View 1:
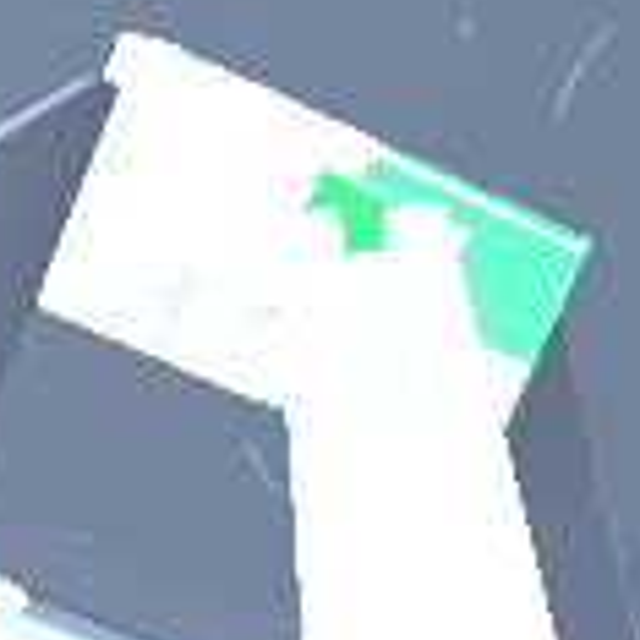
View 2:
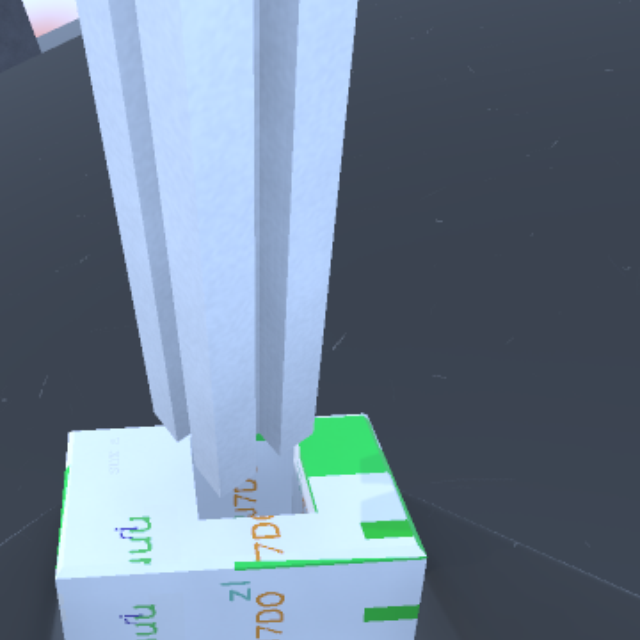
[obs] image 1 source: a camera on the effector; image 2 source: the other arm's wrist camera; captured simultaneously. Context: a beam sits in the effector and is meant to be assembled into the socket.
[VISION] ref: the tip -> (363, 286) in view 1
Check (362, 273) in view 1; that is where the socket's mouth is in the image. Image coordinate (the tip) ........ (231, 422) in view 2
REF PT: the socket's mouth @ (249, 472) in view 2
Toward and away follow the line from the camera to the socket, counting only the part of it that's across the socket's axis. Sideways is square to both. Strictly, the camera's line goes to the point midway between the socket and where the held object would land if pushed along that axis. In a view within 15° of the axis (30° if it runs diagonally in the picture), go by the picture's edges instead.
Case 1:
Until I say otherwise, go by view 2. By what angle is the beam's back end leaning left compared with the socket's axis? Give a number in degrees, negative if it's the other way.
1

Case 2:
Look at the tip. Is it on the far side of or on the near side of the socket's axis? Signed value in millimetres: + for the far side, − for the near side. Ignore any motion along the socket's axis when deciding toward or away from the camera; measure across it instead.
-1.3

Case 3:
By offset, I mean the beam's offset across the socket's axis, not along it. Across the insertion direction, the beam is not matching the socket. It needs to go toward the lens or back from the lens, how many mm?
Back from the lens, 1.3 mm.

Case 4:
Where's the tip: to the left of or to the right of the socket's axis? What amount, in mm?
Left, 2.4 mm

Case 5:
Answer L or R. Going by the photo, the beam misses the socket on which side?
L

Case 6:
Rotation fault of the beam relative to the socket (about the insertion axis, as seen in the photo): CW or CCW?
CCW

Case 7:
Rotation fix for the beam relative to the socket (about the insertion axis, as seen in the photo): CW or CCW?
CW

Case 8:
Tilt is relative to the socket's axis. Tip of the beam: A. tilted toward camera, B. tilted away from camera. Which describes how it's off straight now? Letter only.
B

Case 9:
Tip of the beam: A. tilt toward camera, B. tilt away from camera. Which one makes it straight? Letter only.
A
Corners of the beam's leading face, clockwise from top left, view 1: (276, 213), (445, 204), (449, 357), (284, 366)
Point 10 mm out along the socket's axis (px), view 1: (392, 288)
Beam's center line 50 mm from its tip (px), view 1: (408, 579)
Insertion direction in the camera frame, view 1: [-0.22, -0.09, 0.97]
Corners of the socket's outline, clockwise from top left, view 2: (189, 437), (294, 431), (318, 512), (198, 520)
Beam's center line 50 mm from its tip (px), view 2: (217, 130)
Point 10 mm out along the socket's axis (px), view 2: (250, 417)
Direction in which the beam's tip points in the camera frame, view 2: [0.10, 0.68, 0.73]
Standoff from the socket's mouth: 10.0 mm
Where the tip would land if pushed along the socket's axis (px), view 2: (232, 478)
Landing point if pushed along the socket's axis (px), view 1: (334, 271)
